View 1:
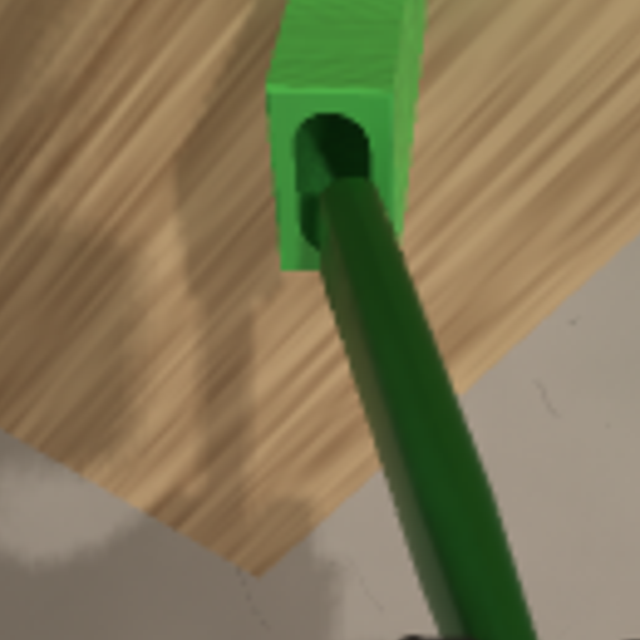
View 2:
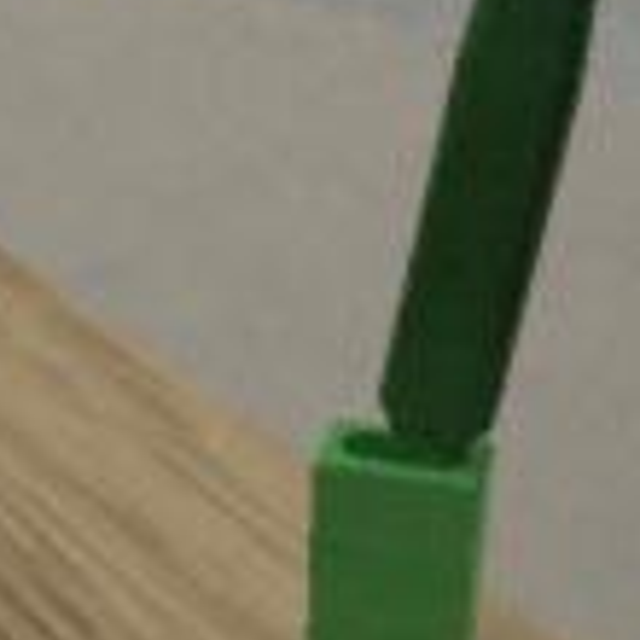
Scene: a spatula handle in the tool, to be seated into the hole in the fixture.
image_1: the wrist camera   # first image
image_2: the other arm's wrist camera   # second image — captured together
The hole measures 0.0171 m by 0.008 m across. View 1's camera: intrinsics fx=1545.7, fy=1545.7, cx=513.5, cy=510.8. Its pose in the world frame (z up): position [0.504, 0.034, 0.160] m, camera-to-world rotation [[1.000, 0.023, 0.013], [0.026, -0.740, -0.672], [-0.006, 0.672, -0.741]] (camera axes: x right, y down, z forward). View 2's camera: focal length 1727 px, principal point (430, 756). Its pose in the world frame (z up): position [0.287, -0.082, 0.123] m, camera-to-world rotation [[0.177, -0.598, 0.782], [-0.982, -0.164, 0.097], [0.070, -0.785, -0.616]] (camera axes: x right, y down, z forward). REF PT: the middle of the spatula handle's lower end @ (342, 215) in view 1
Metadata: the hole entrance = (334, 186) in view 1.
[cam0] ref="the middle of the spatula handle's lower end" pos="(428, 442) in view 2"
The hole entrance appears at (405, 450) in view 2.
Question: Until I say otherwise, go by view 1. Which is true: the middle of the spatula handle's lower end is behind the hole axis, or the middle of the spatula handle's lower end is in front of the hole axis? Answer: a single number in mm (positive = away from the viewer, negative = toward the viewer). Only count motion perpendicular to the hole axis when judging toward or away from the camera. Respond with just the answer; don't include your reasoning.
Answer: 3
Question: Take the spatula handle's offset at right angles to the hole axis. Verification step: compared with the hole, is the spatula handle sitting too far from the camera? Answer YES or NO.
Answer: YES
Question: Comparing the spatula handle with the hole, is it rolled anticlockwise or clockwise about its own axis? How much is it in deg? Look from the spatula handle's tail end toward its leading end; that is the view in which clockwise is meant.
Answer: 0°
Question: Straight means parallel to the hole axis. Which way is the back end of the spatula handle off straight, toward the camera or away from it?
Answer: Away from the camera, by 4°.
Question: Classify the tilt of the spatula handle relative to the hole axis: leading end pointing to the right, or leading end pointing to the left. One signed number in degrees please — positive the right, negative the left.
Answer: -18
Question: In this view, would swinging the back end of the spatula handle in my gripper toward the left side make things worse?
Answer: No
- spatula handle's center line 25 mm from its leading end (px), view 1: (398, 374)
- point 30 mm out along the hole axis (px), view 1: (303, 355)
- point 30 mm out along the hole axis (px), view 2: (420, 226)
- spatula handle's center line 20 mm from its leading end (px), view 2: (465, 289)
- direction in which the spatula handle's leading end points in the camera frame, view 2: [-0.24, 0.90, 0.37]
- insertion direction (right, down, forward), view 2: [-0.07, 0.78, 0.62]
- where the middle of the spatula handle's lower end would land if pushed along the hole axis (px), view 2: (427, 450)
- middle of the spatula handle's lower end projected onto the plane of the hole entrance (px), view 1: (343, 209)
